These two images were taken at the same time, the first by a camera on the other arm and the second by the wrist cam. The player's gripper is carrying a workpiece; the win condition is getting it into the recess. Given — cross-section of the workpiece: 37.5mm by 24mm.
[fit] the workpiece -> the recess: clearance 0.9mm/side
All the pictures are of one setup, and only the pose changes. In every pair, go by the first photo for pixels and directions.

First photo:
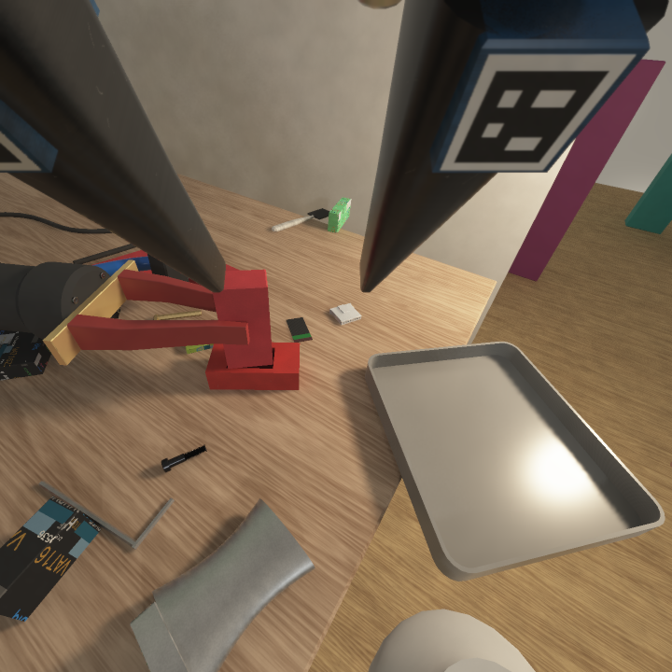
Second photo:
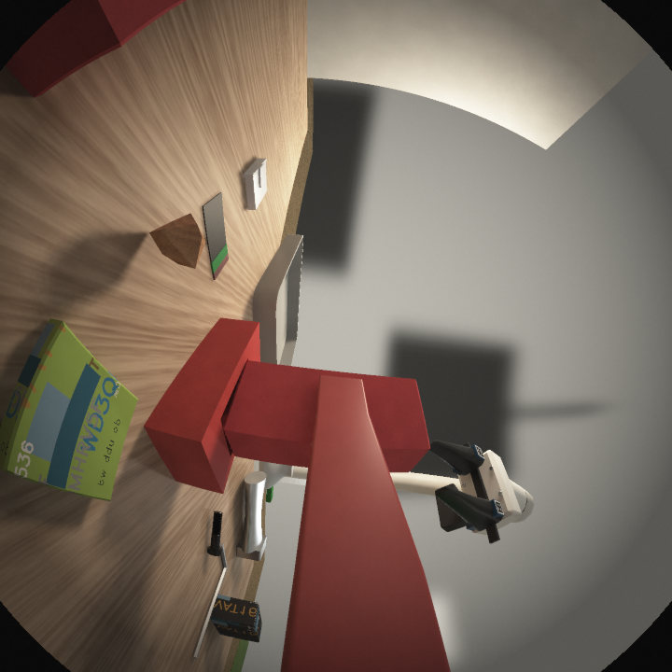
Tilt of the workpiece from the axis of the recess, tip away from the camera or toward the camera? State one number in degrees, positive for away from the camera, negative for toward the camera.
-0.2
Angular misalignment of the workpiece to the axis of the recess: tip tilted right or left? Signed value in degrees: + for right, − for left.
0.3

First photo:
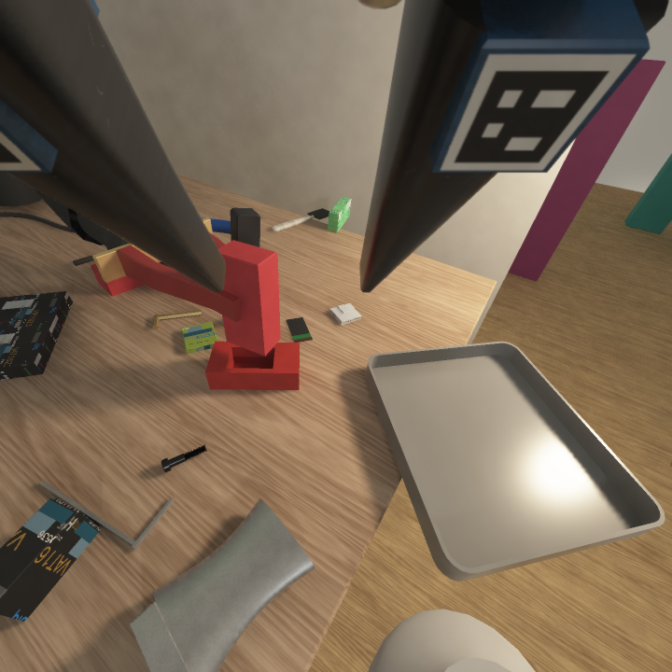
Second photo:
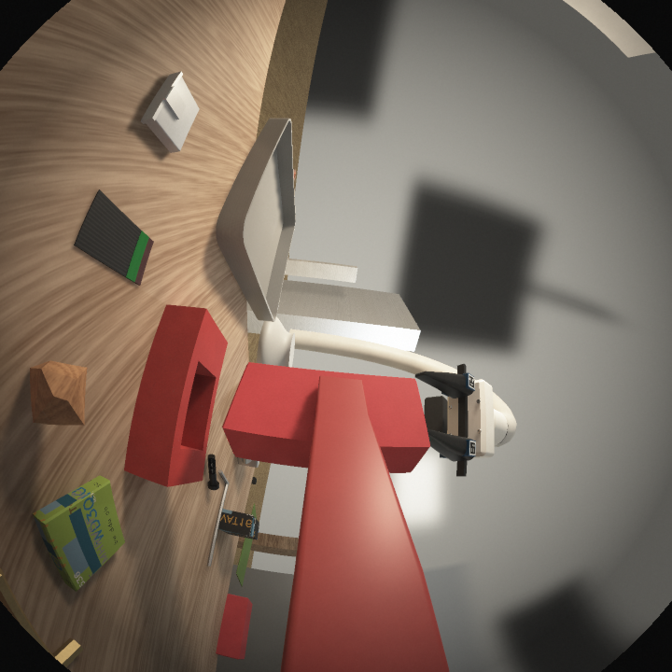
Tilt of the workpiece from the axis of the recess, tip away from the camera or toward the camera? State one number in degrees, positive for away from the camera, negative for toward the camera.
-2.1
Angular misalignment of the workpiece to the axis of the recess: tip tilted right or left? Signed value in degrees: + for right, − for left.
-0.3

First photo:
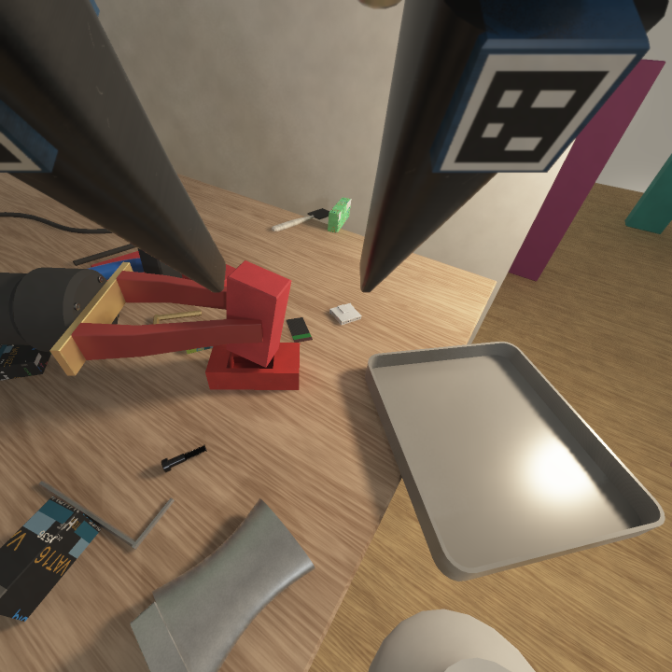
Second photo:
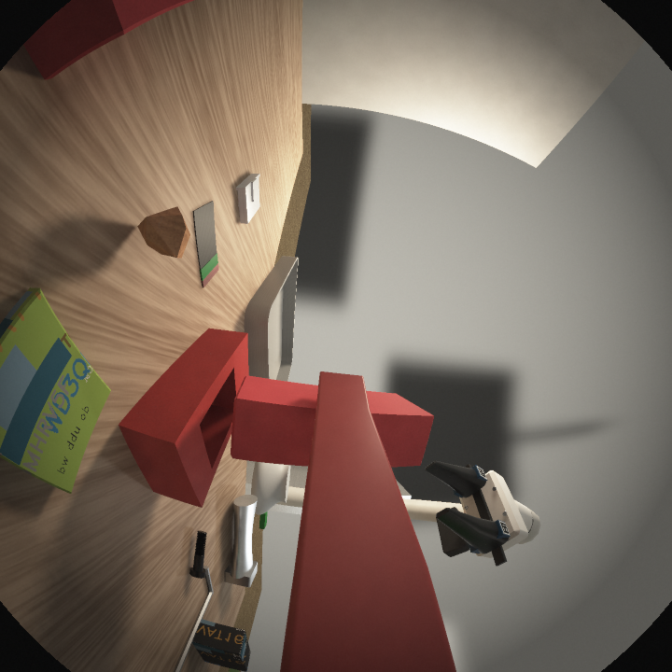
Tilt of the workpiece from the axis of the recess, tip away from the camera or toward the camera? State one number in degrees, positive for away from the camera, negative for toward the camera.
8.5
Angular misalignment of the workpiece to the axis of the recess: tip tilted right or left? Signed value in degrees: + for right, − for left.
-7.4

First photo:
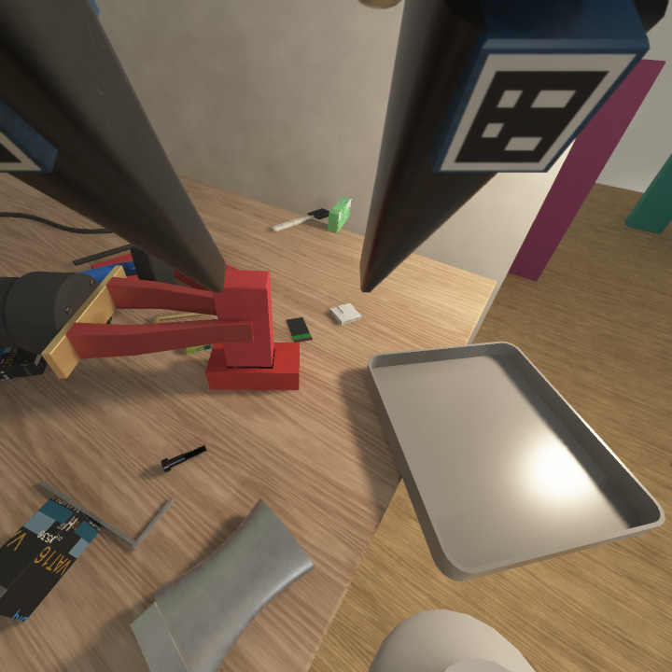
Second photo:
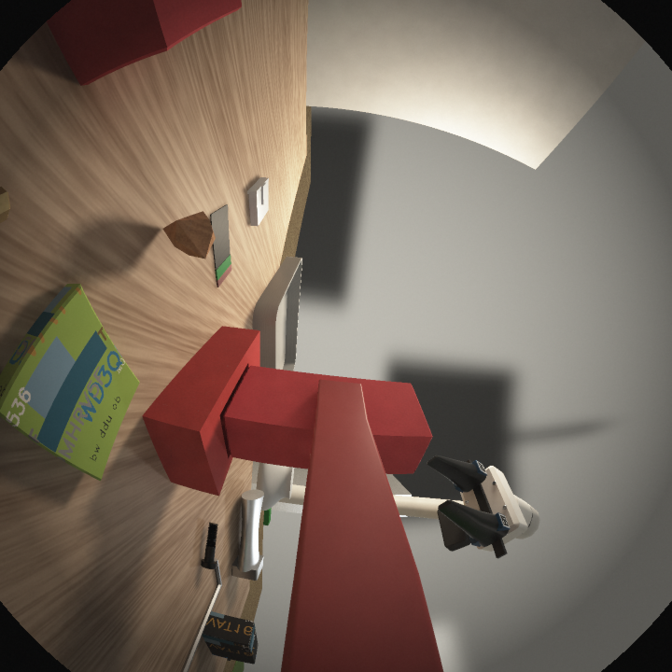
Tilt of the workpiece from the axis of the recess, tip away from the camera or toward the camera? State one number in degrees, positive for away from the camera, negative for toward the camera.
0.0
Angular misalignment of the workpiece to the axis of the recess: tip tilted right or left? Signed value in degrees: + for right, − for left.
0.0

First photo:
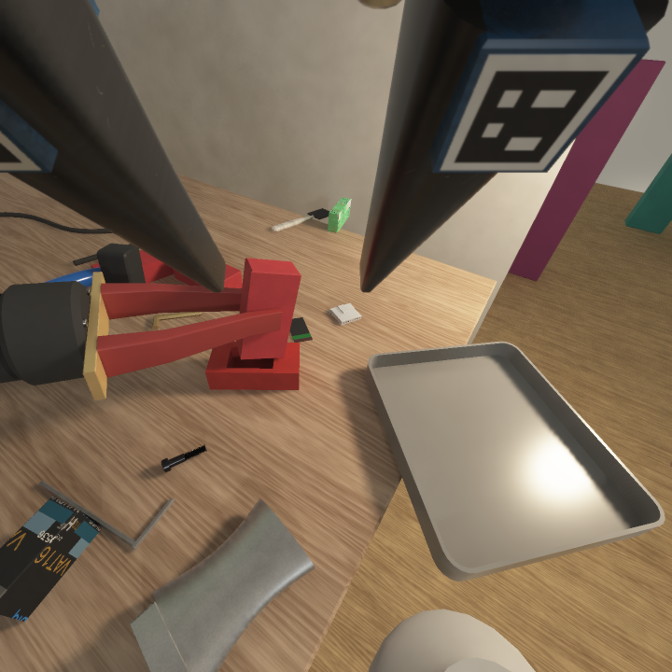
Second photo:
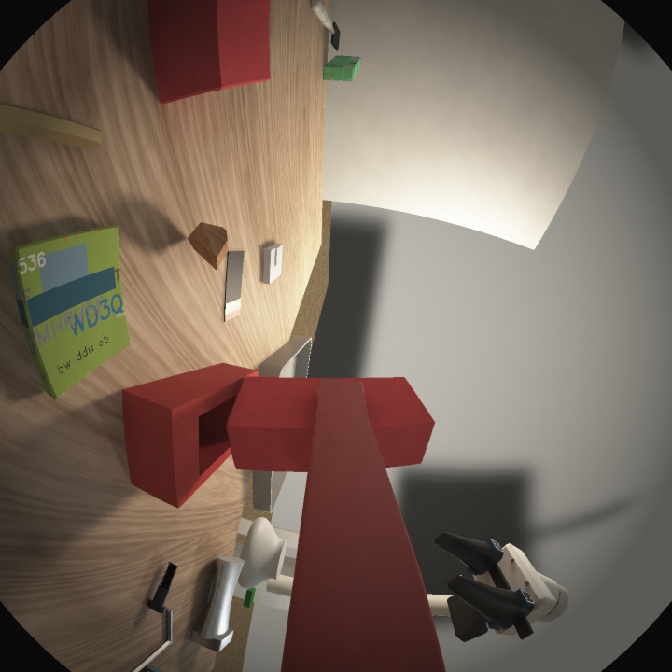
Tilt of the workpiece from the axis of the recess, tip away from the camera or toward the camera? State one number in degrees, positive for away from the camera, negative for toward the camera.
-6.1
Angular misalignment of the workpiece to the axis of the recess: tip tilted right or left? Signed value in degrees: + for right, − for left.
-11.5

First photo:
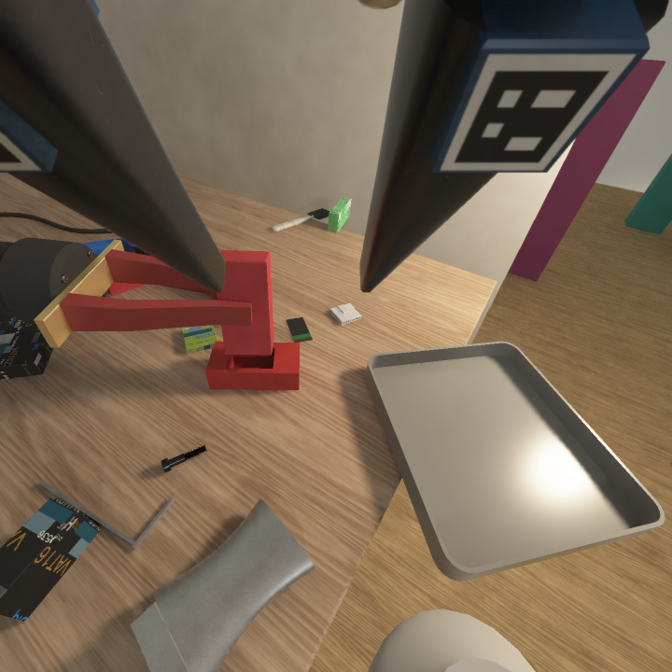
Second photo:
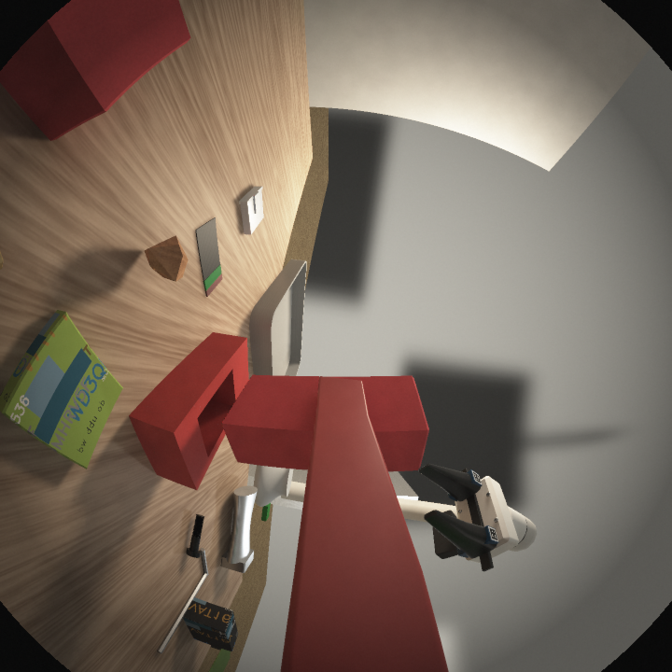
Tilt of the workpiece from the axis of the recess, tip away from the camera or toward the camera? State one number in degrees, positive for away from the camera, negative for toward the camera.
-10.1
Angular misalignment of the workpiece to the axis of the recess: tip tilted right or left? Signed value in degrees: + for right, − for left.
-1.3
